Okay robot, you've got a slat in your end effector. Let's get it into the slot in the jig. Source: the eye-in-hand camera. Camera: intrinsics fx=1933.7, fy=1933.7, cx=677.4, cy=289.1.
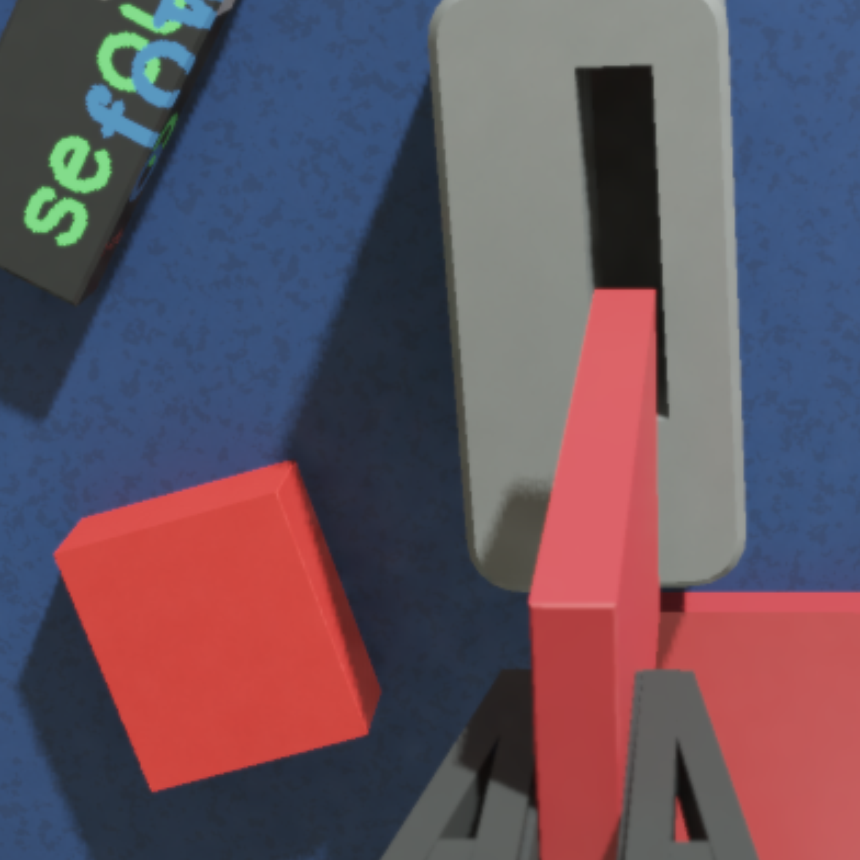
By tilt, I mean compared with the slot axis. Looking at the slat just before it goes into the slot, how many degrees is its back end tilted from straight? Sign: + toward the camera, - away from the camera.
-4°

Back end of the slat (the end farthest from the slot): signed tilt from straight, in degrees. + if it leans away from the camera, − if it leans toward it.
4°

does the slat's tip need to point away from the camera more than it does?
yes

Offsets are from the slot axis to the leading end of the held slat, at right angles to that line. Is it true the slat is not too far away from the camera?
No

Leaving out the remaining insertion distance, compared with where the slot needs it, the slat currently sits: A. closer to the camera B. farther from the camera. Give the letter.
B

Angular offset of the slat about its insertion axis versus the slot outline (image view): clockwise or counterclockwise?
clockwise

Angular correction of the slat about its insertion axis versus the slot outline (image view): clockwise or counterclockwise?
counterclockwise

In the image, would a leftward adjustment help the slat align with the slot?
Yes

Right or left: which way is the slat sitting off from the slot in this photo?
right
